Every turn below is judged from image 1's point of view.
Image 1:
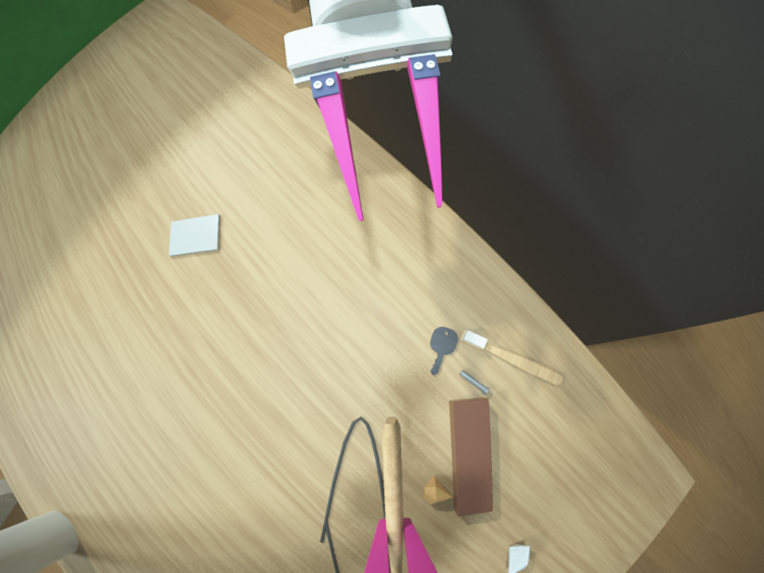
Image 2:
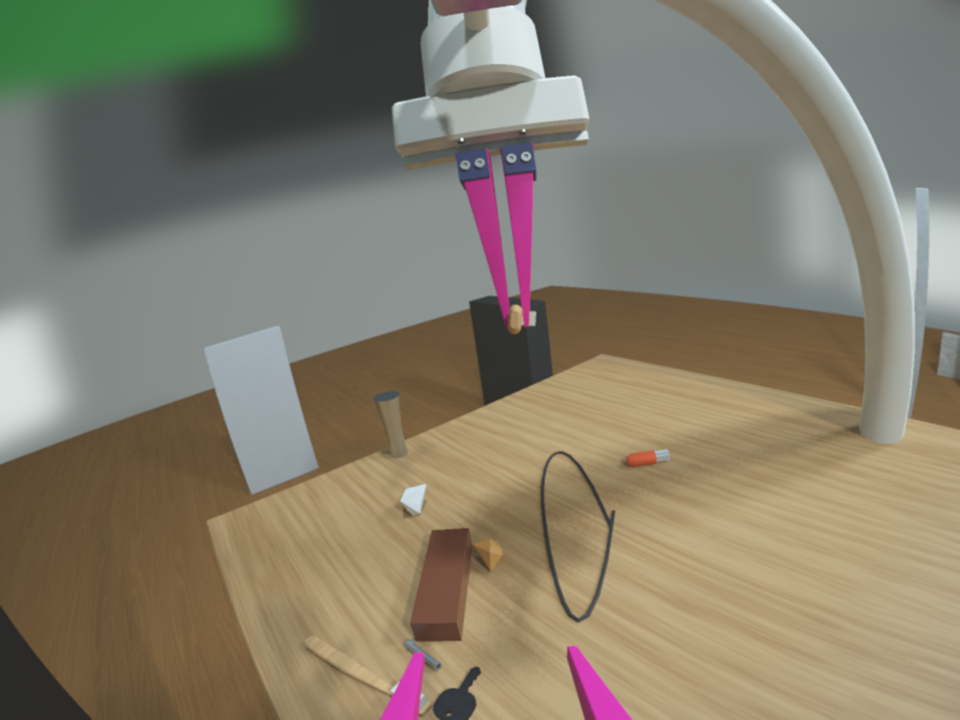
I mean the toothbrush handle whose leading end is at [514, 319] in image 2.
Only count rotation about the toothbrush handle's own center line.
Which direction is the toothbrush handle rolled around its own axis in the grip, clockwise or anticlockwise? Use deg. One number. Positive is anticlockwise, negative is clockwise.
-11
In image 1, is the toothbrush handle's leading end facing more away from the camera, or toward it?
Toward
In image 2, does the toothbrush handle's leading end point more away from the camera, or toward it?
Toward
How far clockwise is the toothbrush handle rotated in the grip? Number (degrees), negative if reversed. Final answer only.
11
